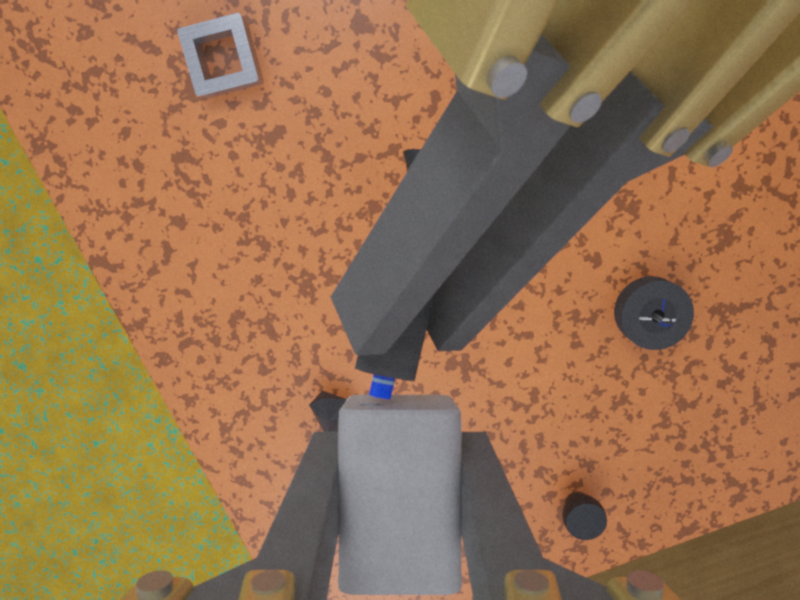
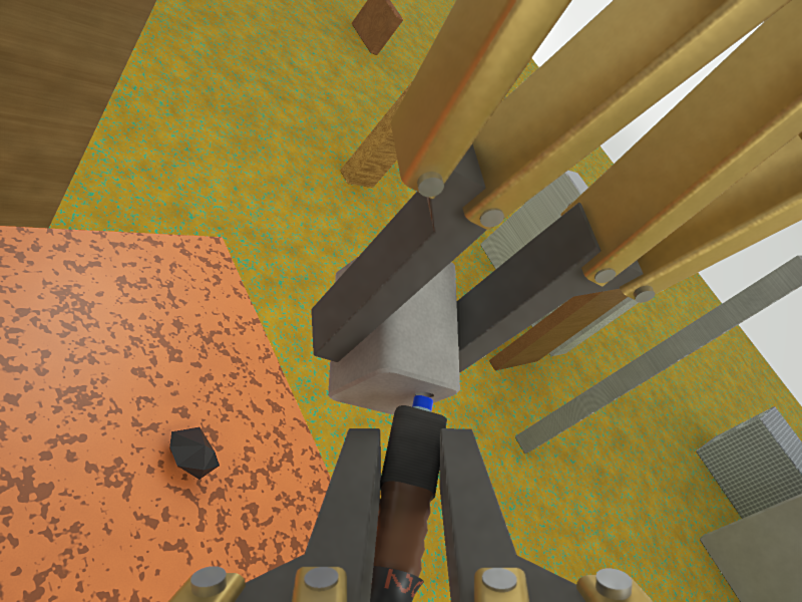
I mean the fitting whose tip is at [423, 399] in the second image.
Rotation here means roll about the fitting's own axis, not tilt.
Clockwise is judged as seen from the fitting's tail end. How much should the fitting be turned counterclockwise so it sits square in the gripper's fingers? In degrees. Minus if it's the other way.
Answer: 13
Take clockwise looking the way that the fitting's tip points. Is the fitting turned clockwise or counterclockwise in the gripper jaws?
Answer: Clockwise
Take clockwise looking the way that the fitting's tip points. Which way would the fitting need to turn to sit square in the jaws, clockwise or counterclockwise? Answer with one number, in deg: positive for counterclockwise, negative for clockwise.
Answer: 13
